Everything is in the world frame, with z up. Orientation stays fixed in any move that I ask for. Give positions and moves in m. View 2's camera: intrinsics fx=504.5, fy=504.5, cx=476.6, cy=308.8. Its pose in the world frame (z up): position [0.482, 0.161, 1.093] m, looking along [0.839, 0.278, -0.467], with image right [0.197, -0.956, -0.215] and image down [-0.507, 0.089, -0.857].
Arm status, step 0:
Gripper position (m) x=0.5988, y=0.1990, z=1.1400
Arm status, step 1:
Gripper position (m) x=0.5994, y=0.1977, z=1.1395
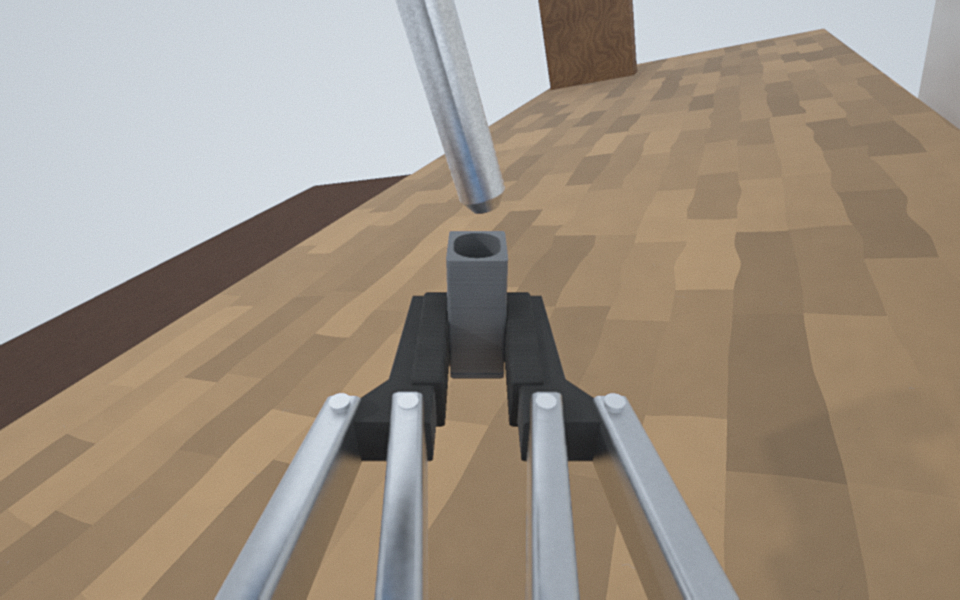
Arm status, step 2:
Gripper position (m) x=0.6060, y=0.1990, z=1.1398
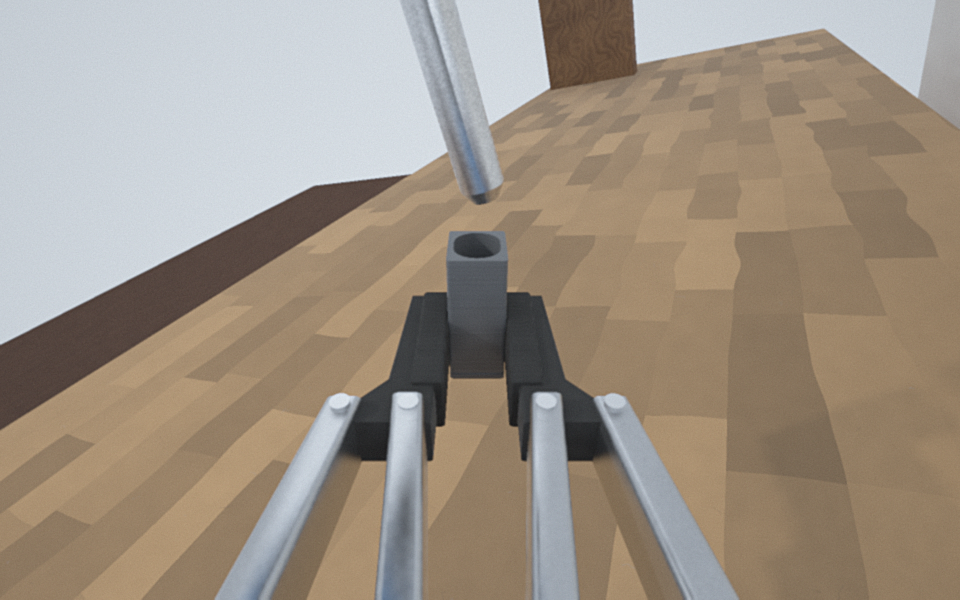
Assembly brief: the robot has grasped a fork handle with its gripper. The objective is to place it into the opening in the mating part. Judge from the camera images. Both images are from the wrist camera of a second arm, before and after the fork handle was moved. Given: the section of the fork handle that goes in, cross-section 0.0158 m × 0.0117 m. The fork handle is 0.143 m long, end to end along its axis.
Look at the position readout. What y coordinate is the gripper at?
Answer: 0.1990 m
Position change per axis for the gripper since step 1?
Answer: x=0.0066, y=0.0013, z=0.0003
